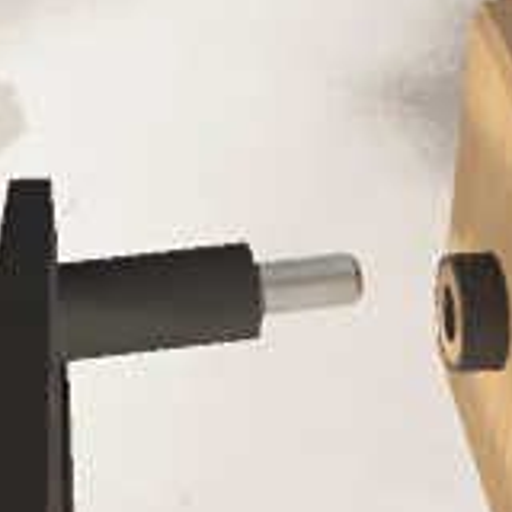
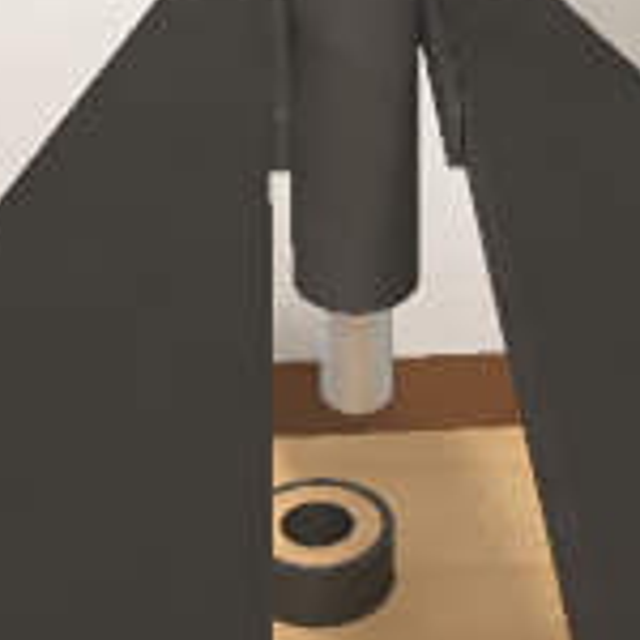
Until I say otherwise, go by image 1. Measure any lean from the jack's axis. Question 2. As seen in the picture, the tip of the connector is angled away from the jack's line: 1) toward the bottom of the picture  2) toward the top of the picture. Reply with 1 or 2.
2
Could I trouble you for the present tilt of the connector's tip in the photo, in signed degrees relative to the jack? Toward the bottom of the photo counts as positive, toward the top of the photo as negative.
-3.3°
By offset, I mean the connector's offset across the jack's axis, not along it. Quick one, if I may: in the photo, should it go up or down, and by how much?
Down, 4.1 mm
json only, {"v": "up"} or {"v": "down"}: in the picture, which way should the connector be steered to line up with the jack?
{"v": "down"}
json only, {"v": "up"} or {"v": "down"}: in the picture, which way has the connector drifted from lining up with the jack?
{"v": "up"}
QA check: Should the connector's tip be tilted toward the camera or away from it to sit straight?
The tip should be tilted 4.2° toward the camera.
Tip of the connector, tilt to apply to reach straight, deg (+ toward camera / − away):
4.2°
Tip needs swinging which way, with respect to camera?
Toward the camera.
